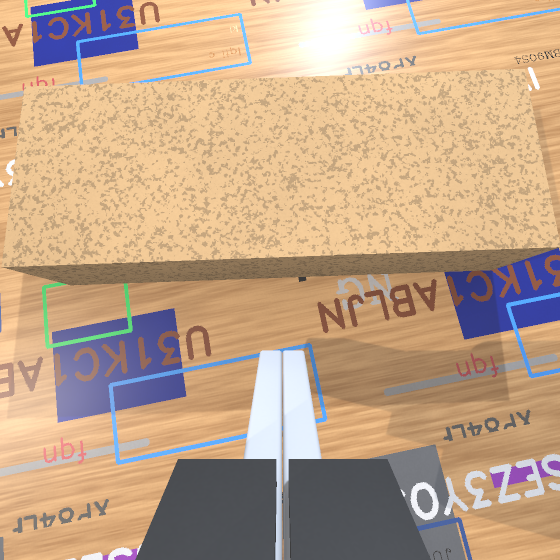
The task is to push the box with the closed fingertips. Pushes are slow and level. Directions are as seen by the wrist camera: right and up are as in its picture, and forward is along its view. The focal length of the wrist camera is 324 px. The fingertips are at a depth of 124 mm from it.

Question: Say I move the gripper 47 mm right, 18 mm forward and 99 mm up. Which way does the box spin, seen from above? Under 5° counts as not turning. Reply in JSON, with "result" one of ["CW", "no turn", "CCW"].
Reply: {"result": "CCW"}

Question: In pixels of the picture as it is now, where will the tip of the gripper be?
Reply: [389, 137]

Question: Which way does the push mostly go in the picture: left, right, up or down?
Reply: up

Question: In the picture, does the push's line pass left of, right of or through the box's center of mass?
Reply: Right of it

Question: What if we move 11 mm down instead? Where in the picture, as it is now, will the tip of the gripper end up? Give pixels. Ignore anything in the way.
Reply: [282, 404]
